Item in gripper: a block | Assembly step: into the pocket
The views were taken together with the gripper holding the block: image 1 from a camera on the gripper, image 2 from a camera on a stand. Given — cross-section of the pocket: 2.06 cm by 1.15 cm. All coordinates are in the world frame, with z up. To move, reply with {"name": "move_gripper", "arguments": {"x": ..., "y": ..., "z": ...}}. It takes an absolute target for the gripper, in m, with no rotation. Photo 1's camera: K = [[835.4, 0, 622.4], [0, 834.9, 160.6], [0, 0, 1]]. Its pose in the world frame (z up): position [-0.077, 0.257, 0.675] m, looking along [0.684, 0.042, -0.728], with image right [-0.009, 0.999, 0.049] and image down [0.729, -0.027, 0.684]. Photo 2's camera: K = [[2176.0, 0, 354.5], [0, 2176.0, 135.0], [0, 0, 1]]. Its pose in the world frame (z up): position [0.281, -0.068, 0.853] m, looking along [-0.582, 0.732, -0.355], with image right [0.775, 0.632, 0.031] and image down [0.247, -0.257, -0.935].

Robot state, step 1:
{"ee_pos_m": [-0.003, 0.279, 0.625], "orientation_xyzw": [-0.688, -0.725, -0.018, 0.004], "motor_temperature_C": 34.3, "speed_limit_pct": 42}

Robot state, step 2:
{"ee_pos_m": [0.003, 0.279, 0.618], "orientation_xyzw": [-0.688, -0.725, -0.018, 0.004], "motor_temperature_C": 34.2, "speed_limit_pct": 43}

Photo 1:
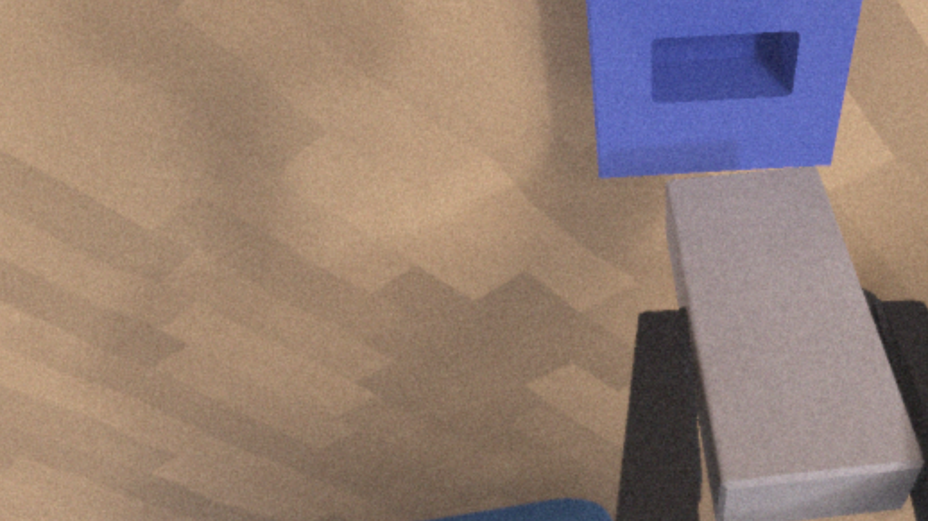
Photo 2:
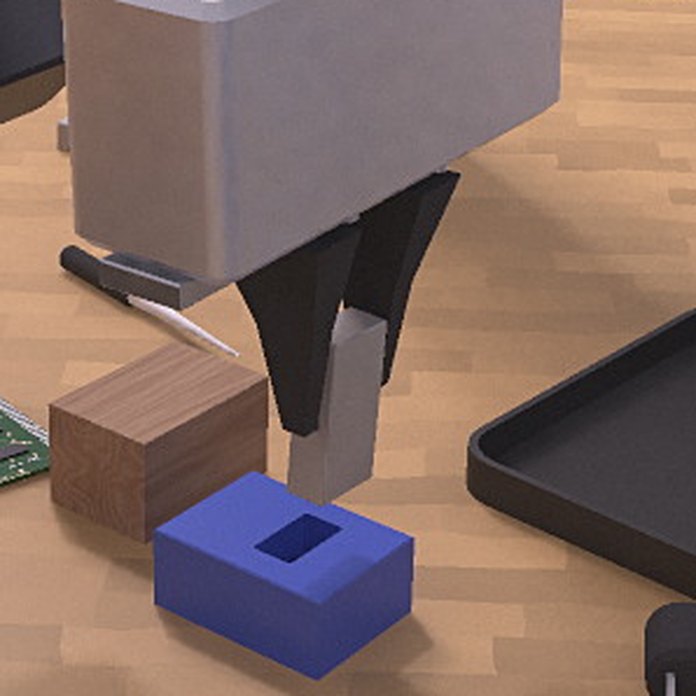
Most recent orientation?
[-0.688, -0.725, -0.018, 0.004]
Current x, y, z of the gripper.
[0.003, 0.279, 0.618]
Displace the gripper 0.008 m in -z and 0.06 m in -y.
{"name": "move_gripper", "arguments": {"x": 0.003, "y": 0.219, "z": 0.610}}
